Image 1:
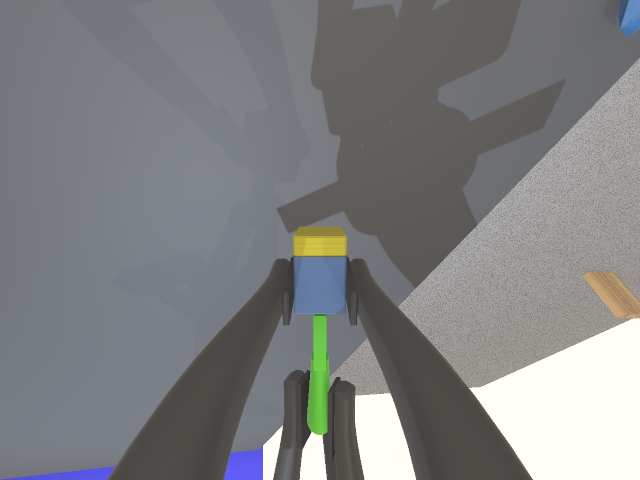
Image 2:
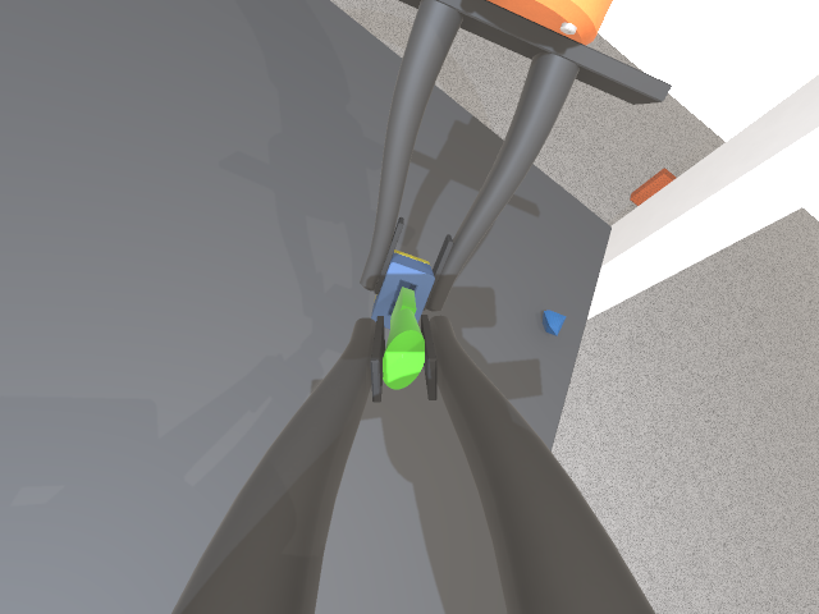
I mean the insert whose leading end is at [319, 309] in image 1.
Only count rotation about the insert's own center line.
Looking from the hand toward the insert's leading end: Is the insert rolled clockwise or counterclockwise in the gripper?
clockwise
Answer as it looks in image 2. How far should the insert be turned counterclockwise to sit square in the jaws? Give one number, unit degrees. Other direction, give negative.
21
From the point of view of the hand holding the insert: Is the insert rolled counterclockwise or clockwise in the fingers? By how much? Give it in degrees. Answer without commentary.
clockwise, 21 degrees
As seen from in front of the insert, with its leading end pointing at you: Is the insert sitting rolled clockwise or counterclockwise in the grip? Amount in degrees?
counterclockwise, 21 degrees
